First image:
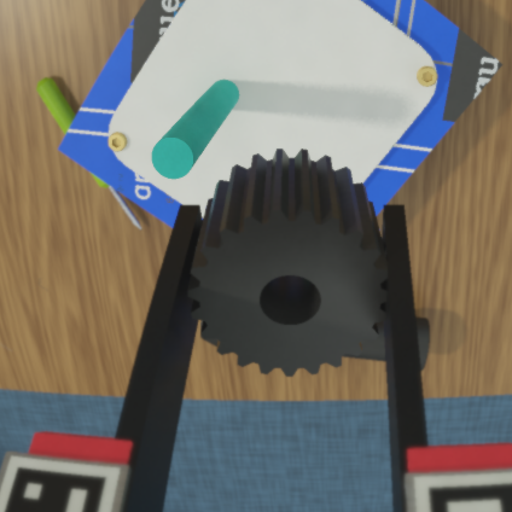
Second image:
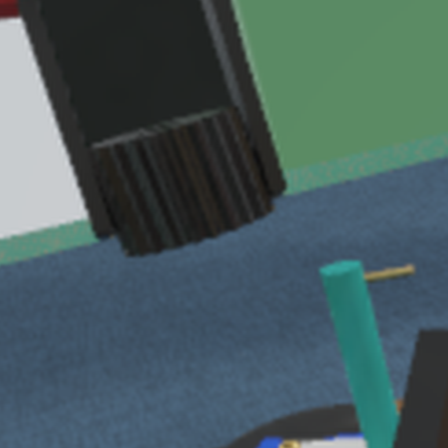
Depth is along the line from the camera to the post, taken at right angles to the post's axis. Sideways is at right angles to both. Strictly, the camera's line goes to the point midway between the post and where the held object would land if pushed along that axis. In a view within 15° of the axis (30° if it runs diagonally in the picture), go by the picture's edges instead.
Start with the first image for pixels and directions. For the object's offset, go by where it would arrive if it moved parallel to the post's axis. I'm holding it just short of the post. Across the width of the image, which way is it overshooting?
To the right.
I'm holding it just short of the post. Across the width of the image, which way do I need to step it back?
To the left.
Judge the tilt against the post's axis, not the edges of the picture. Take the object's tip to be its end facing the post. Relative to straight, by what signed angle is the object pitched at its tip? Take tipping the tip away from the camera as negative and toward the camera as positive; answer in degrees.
+3°
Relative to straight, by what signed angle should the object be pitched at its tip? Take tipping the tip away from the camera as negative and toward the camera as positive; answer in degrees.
-3°
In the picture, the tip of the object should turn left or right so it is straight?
right
